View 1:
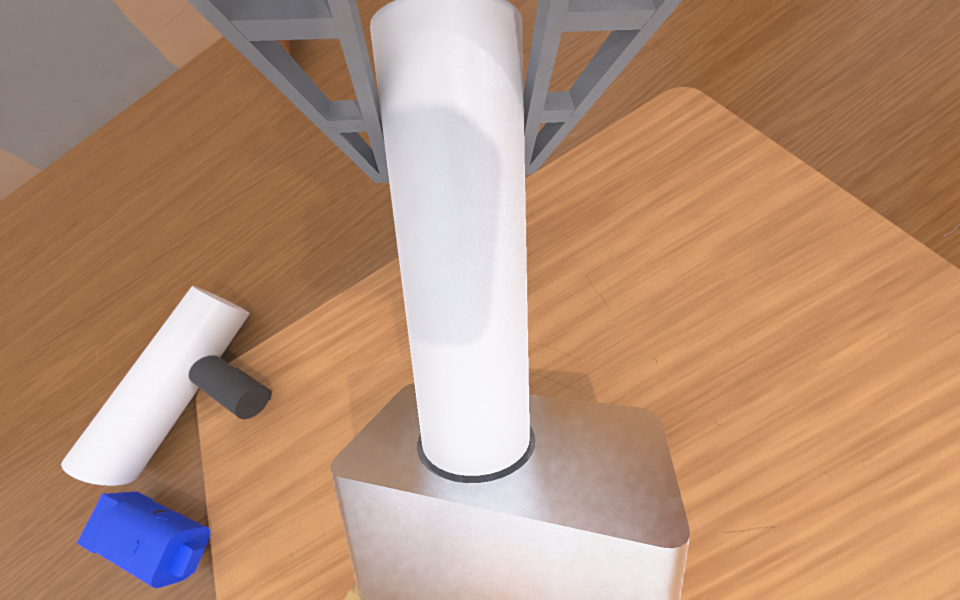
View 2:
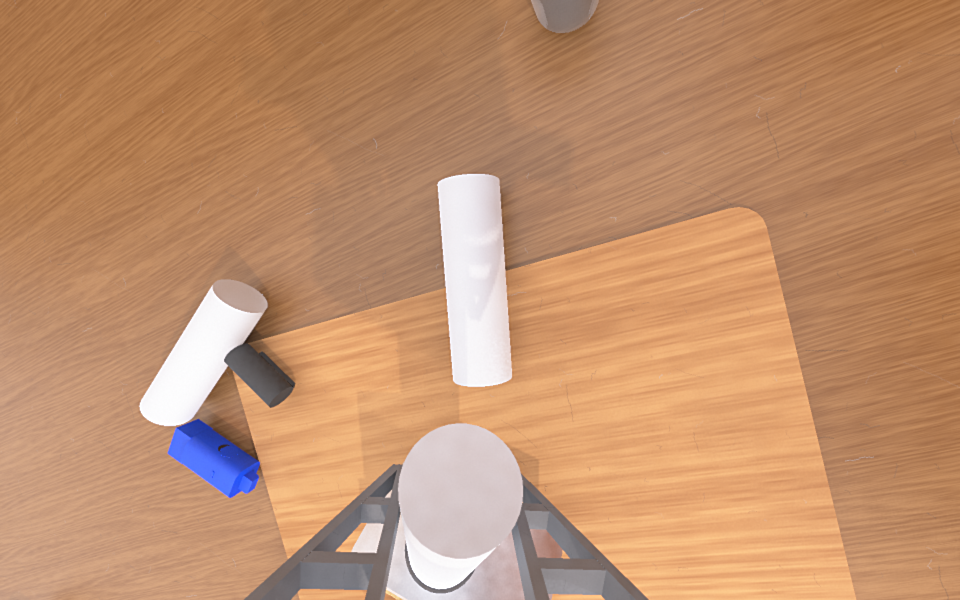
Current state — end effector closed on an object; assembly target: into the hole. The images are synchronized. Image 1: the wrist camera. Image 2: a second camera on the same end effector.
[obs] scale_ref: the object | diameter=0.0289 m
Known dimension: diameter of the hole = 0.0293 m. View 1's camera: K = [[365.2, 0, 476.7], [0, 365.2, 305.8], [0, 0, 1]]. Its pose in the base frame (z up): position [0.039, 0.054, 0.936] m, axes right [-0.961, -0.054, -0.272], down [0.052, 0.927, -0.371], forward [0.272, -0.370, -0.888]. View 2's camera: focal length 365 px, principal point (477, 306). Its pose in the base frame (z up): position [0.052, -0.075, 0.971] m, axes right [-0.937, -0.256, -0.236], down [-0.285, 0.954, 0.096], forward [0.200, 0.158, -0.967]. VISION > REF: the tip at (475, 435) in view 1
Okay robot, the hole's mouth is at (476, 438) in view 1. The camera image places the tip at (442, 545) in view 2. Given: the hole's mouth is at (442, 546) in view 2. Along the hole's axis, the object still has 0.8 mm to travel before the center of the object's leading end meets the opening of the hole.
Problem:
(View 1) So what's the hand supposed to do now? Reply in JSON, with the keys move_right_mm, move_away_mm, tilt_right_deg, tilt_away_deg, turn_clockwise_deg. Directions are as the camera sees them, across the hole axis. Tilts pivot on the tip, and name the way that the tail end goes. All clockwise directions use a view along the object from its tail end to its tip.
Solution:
{"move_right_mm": 0.0, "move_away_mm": 0.0, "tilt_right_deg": 0, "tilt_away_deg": 0, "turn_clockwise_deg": 0}

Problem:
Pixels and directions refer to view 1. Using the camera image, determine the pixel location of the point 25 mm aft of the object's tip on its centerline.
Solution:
(469, 351)

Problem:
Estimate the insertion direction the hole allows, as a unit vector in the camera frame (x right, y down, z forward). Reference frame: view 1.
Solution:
[0.06, 0.95, 0.30]

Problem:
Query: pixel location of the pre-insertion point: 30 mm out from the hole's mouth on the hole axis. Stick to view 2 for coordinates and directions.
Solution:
(446, 533)

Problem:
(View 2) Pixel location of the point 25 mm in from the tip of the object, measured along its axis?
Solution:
(446, 535)

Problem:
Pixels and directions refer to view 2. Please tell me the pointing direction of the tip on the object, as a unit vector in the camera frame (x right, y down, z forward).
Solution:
[-0.12, 0.65, 0.75]

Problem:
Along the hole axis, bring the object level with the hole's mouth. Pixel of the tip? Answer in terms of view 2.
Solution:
(442, 546)

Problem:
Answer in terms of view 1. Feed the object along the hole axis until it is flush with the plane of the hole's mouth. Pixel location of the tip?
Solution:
(476, 438)

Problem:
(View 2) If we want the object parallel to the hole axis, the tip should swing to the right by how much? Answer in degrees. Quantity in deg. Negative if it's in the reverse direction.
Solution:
0.0

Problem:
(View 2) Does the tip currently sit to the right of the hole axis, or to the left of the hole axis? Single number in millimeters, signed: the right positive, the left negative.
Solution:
0.0
